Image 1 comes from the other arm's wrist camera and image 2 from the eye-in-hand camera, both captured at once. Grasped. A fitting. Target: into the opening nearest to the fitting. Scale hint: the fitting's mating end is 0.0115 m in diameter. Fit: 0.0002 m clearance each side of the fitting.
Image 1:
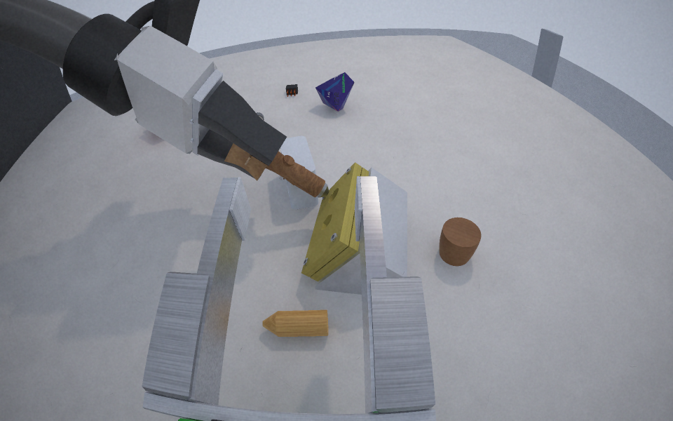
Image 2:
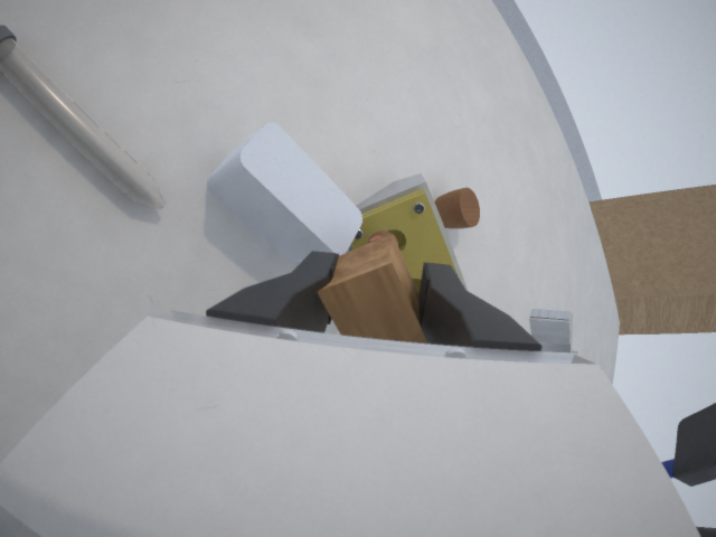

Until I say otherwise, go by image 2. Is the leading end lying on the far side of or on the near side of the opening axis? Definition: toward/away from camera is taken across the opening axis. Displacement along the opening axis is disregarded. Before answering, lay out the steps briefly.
Image 2: leading end at [383, 241], opening at [393, 241]
Image 1: leading end at [327, 193], opening at [333, 195]
Let g be the gap along the axis, d the offset away from image 2's camera, and s the offset to the right in image 2
s ≈ -5.1 mm
In image 2 it looks -0.2 mm out along the axis: 0.3 g + 0.95 d + 0.05 s = -0.2
In image 1 it looks 4.4 mm out along the axis: 0.97 g - 0.11 d - 0.24 s = 4.4
Solving: g = 3.2 mm, d = -0.9 mm
Final answer: Near side

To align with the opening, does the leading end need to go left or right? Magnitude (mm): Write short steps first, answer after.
Leading end at [383, 241], opening at [393, 241]
Gap along the axis ≈ 3.2 mm
Pushed straight in, it lands at [383, 239]
Its miss has a component of 10.6 px left
Scale that way ≈ 2.08 px/mm
Offset = 10.6 / 2.08 = 5.1 mm
Final answer: 5.1 mm right
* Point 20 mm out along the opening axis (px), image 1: [309, 180]
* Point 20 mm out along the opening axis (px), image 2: [393, 256]
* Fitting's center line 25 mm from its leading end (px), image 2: [381, 259]
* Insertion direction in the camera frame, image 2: [0.09, -0.37, 0.92]
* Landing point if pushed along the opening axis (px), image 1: [331, 195]

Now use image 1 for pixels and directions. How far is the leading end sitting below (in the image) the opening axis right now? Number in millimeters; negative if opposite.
1.2

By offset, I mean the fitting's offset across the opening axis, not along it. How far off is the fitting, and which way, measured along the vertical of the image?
1.2 mm toward the bottom
